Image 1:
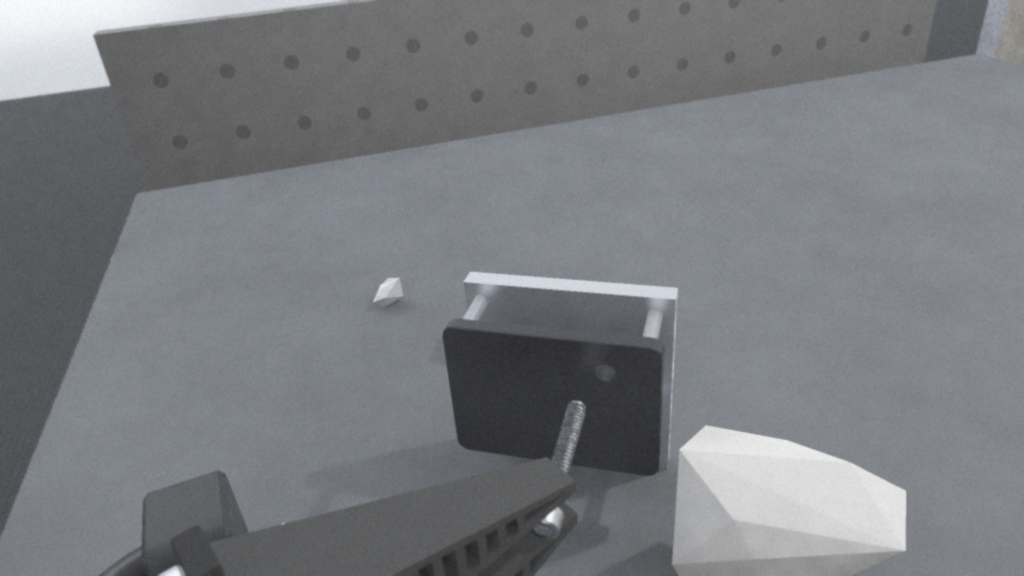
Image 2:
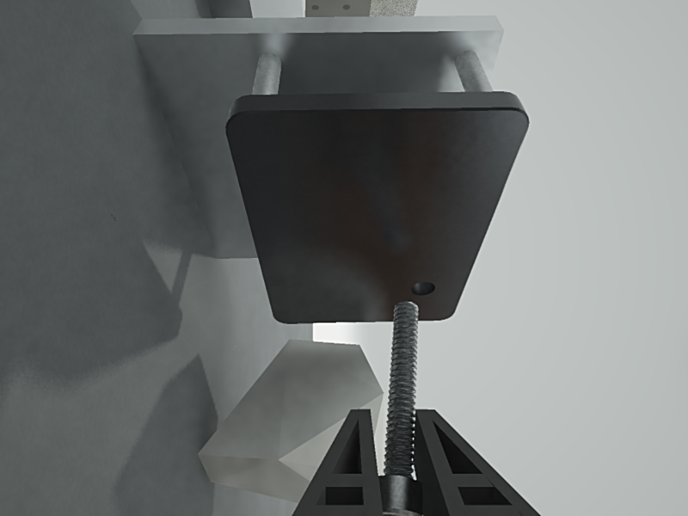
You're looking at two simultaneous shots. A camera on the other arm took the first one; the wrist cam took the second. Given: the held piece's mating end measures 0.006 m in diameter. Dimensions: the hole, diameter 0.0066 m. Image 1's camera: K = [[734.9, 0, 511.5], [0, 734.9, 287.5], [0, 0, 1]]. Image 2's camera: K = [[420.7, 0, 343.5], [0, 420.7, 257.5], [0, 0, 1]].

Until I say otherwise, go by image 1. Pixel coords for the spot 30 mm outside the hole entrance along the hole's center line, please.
(587, 435)
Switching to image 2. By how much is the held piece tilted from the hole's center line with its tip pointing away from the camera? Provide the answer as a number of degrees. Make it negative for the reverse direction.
+3
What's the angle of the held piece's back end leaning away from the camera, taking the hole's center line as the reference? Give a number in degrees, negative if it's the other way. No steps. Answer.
-3
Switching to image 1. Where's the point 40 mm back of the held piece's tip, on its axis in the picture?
(546, 515)
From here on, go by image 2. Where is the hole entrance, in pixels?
(423, 288)
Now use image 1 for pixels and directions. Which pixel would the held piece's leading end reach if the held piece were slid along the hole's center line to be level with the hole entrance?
(583, 386)
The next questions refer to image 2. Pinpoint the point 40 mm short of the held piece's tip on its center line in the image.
(397, 488)
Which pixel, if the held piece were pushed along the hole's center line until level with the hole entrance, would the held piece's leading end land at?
(401, 273)
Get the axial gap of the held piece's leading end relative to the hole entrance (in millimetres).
10.2 mm
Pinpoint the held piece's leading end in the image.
(406, 307)
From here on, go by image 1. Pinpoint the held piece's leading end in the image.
(577, 406)
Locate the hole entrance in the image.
(605, 372)
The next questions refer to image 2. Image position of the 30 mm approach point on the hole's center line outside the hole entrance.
(441, 396)
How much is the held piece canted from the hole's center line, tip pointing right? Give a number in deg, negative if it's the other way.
+9
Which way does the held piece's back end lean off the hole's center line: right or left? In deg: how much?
left, 9°
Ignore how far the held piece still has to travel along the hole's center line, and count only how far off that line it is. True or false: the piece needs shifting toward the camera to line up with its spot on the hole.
False
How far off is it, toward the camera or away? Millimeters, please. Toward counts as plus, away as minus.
+8.5 mm
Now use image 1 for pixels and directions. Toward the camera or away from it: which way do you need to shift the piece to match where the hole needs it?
Toward
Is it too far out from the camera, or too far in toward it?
Too far out from the camera, 8.2 mm.
